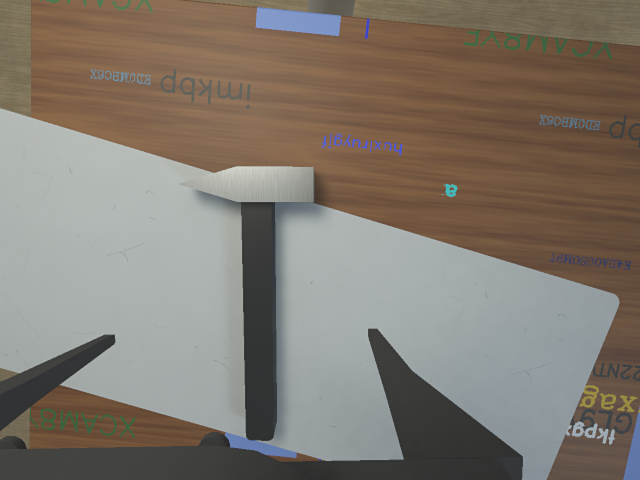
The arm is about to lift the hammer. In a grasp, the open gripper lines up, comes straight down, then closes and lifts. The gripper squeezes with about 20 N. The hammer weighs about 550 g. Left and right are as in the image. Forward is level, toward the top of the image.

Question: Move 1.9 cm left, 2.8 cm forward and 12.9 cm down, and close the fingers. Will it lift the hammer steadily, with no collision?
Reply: No

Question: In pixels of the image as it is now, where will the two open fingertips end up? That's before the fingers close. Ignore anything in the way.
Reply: (190, 239) and (322, 236)

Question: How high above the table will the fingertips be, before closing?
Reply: 2.7 cm

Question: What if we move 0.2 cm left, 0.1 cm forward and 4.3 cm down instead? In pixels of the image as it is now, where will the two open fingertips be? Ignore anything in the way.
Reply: (159, 304) and (353, 300)

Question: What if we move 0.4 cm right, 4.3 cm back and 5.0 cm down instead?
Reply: (180, 374) and (362, 371)

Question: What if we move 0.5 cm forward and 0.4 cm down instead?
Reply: (119, 323) and (367, 317)
